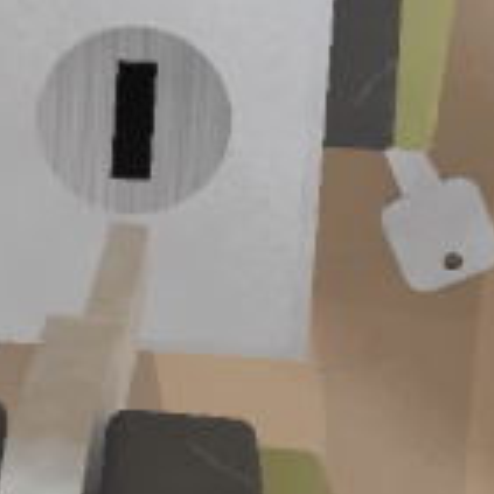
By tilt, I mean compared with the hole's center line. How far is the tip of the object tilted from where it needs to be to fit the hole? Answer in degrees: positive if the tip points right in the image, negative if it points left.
+5°
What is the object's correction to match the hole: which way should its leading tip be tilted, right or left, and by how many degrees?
Left, 5 degrees
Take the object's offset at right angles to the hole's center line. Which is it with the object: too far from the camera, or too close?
Too far from the camera, 1.5 mm.
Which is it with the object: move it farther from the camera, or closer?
Move it closer to the camera, 1.5 mm.
